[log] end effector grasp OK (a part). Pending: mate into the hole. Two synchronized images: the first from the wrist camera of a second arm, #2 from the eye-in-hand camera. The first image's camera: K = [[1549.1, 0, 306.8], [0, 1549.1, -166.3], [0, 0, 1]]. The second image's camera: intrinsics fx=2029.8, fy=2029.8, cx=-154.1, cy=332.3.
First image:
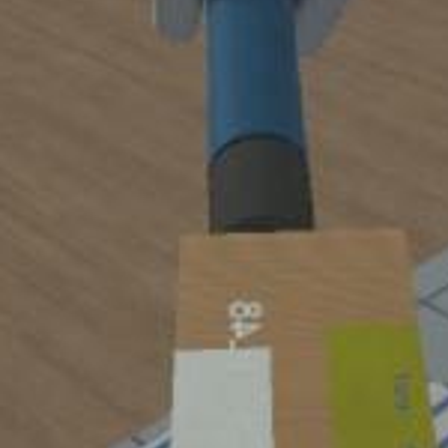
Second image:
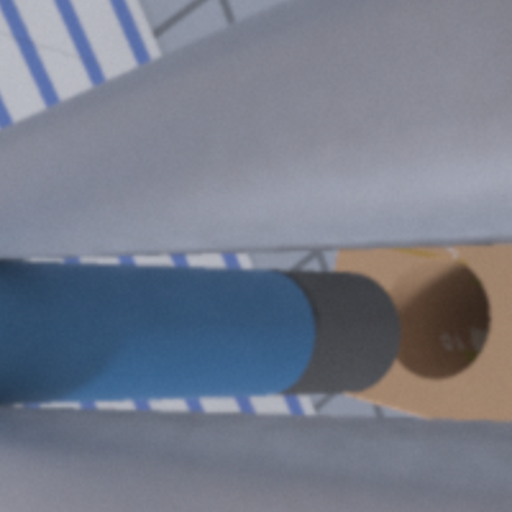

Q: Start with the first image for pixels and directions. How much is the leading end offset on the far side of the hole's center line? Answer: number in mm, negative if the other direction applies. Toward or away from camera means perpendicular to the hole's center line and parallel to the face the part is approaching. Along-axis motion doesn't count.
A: +0.6

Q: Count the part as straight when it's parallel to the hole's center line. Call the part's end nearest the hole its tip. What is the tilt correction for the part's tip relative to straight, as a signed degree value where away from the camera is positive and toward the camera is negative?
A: -3°

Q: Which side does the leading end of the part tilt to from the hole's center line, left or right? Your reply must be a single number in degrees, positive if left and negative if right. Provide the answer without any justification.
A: -1
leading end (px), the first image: [264, 264]
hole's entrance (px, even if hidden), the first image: [286, 339]
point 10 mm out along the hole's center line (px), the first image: [283, 267]
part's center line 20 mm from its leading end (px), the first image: [256, 138]
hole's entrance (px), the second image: [436, 318]
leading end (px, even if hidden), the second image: [353, 332]
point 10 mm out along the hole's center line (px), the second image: [373, 314]
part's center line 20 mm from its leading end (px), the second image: [219, 332]
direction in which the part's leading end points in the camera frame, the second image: [0.74, 0.00, 0.67]
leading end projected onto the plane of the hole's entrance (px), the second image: [426, 336]
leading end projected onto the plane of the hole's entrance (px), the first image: [266, 345]

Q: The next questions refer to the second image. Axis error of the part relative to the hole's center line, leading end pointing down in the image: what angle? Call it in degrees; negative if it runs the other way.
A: -2

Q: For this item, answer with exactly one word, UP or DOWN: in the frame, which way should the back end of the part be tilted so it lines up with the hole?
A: UP

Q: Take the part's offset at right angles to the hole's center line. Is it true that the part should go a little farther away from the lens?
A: No
